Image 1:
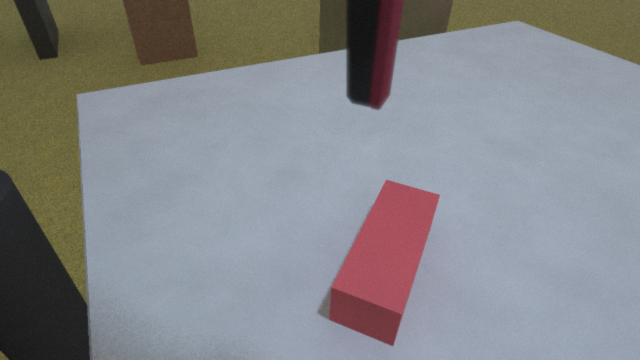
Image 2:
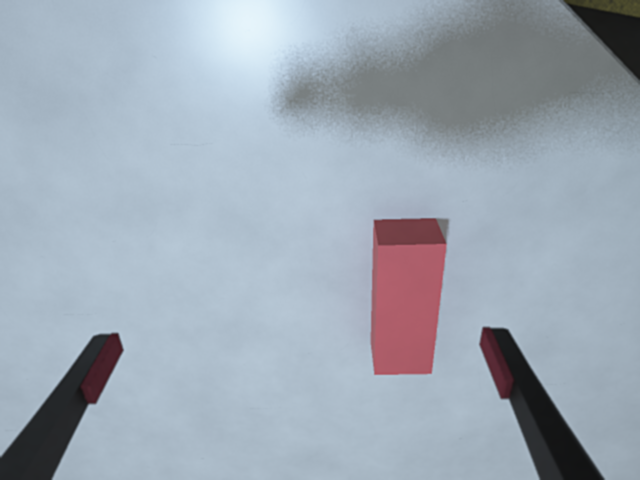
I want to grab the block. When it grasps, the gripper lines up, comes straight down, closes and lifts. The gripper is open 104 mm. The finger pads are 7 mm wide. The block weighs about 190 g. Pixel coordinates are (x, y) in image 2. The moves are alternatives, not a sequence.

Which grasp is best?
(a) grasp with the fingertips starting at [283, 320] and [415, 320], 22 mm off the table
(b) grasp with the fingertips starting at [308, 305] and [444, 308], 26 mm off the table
(b)

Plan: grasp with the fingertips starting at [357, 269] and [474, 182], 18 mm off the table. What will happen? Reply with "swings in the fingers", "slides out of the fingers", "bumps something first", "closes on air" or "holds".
slides out of the fingers

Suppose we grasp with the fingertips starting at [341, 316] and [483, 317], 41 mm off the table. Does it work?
No.

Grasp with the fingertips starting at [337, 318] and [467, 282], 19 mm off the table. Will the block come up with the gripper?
Yes

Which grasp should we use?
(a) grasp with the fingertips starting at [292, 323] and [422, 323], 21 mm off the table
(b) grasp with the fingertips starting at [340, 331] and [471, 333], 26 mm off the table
(b)

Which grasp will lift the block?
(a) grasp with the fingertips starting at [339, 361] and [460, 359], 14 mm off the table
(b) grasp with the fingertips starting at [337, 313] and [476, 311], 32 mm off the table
(b)
